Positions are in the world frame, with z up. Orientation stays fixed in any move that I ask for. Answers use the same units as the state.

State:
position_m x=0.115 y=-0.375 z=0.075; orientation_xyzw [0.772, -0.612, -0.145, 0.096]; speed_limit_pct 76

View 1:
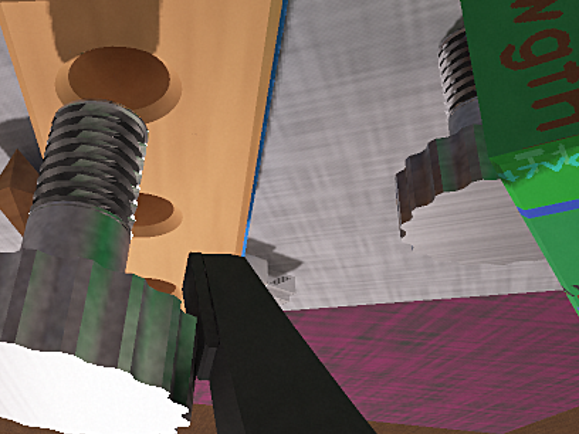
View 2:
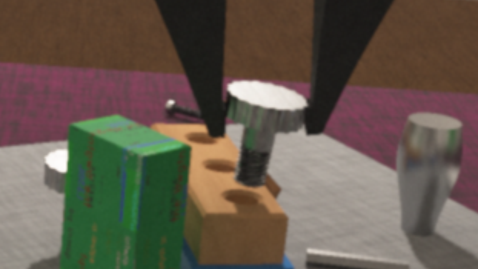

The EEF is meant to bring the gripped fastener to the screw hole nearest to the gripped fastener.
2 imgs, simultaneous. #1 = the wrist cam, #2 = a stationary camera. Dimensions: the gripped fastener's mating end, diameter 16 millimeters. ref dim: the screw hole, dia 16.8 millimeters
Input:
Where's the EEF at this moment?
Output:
x=0.115 y=-0.375 z=0.075

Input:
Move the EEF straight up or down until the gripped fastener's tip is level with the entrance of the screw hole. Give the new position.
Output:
x=0.115 y=-0.375 z=0.067

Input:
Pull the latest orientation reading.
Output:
[0.772, -0.612, -0.145, 0.096]
